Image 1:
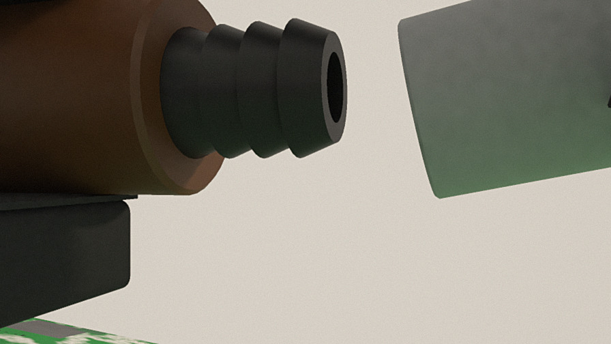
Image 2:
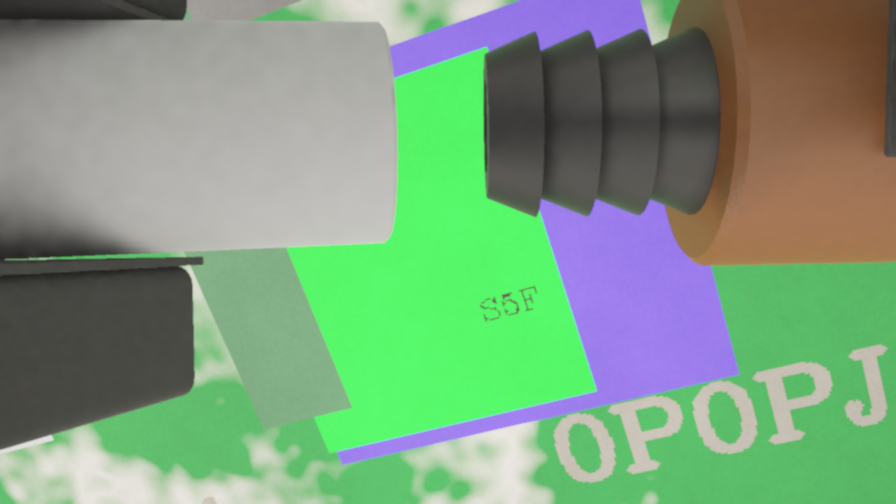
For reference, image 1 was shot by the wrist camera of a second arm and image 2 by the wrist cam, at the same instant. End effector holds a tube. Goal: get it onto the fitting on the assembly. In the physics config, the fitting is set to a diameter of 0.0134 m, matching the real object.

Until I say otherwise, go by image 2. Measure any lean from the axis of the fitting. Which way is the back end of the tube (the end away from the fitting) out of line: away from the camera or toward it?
Toward it
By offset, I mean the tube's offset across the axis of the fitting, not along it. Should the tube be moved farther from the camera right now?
No
